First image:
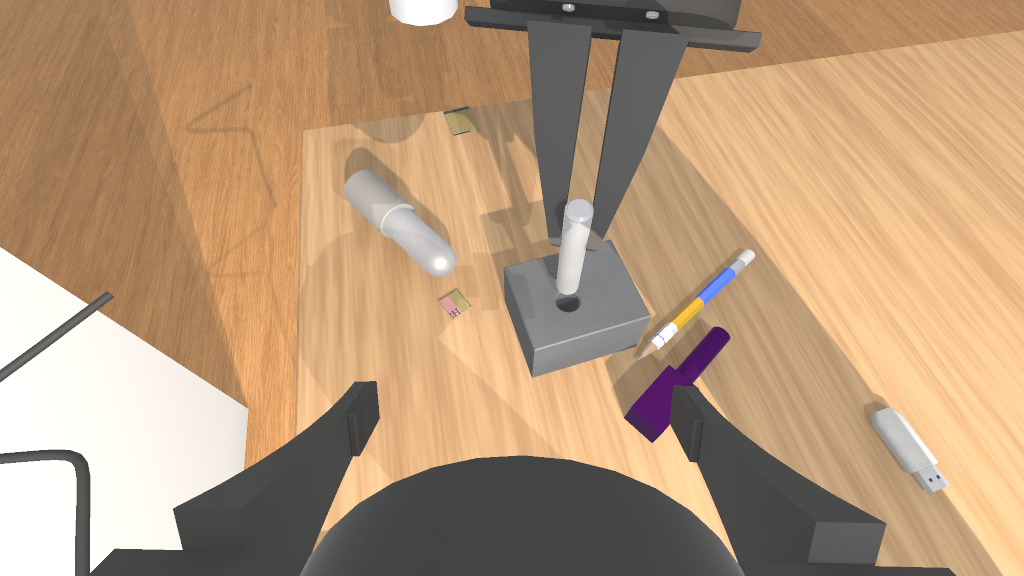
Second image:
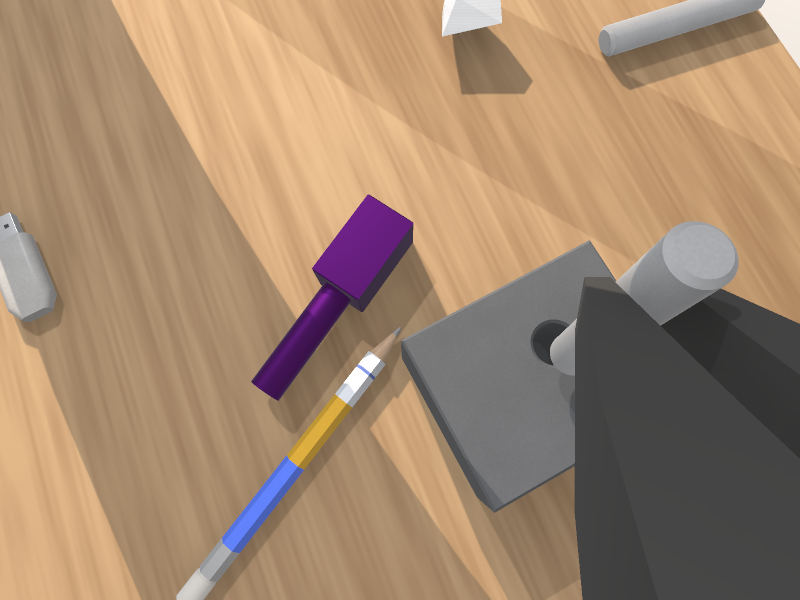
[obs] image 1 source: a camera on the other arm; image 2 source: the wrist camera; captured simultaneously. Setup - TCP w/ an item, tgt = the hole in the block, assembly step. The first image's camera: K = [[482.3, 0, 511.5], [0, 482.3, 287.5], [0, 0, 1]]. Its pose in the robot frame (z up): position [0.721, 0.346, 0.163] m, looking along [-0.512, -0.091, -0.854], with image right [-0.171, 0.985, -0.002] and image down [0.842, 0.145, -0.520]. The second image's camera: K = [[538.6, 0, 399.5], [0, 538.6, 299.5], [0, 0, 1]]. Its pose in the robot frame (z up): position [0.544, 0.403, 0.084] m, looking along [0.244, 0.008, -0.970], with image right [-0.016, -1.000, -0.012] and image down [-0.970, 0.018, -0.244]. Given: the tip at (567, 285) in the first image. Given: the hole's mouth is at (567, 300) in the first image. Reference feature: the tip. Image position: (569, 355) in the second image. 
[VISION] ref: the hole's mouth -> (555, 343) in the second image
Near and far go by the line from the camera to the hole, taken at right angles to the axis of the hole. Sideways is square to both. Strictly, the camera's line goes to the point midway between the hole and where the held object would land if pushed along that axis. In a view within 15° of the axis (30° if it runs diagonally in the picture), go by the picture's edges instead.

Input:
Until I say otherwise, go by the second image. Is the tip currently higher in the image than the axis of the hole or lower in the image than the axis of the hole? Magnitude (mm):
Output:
Lower, 5.4 mm
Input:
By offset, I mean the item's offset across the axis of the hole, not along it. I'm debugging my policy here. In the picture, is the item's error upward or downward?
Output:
Downward
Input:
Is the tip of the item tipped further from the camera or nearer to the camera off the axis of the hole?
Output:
Nearer
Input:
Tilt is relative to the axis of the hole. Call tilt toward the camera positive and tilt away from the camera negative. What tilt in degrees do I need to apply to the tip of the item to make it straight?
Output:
-3.0°
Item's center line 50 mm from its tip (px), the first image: (574, 240)
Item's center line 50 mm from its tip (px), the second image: (637, 303)
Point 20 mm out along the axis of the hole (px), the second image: (573, 332)
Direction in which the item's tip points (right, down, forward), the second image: [0.00, 0.33, 0.95]
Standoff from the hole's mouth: 8.5 mm
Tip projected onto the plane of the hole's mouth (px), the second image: (562, 359)
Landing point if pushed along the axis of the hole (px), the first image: (565, 293)
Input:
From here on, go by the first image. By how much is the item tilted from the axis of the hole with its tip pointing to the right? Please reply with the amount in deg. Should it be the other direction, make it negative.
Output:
0.5
